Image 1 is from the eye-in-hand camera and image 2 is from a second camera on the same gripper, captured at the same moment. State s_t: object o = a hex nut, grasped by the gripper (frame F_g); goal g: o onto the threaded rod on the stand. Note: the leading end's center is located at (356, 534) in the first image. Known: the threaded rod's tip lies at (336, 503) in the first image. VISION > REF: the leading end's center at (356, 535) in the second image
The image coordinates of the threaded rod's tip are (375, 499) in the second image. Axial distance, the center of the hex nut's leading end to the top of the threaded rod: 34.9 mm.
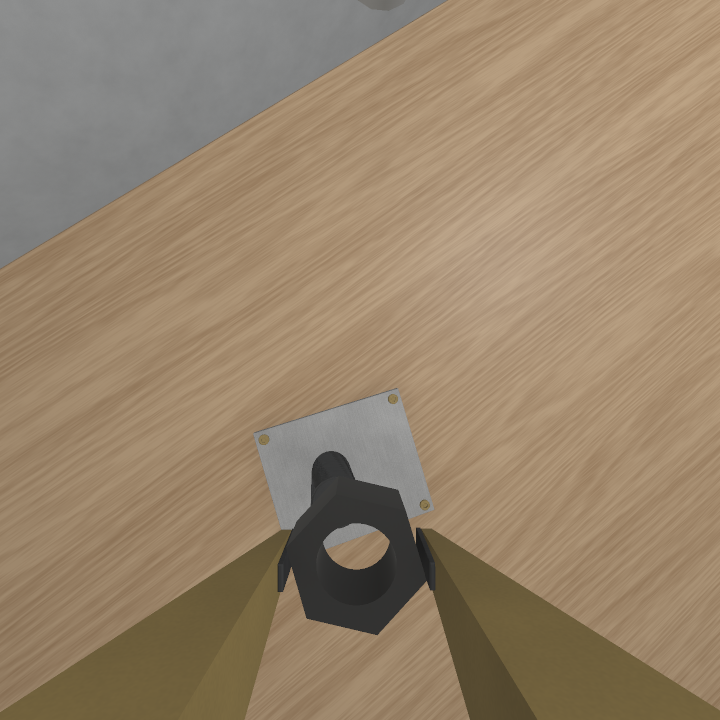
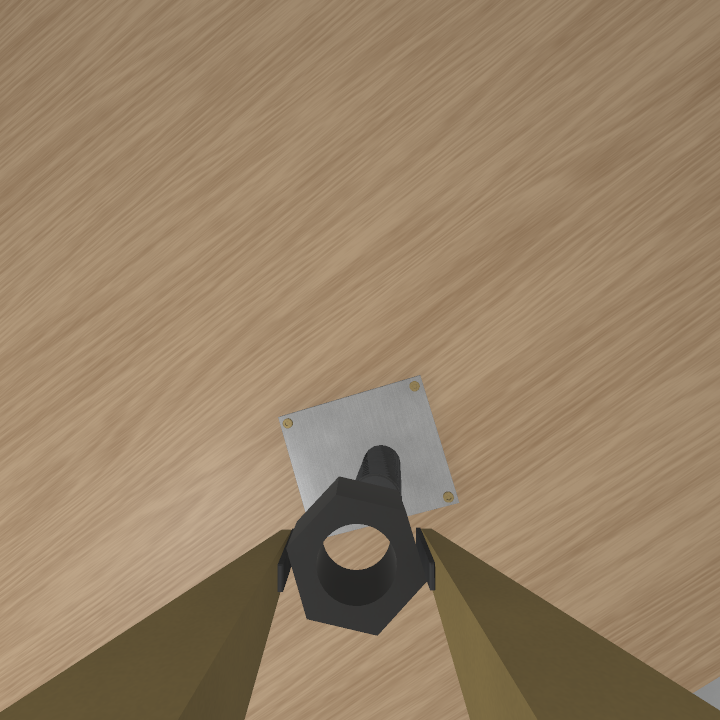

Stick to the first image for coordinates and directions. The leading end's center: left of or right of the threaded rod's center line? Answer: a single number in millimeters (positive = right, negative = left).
5.0

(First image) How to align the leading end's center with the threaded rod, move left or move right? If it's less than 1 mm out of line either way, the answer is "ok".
Left

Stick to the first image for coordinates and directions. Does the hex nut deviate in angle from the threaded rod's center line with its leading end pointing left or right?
Right
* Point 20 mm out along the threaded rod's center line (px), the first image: (339, 520)
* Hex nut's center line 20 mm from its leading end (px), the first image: (356, 563)
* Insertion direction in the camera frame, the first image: [-0.12, 0.05, 0.99]
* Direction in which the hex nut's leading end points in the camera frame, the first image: [-0.01, 0.04, 1.00]
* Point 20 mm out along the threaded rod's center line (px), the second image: (373, 518)
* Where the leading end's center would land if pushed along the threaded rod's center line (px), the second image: (364, 500)
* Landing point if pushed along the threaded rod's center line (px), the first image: (347, 502)
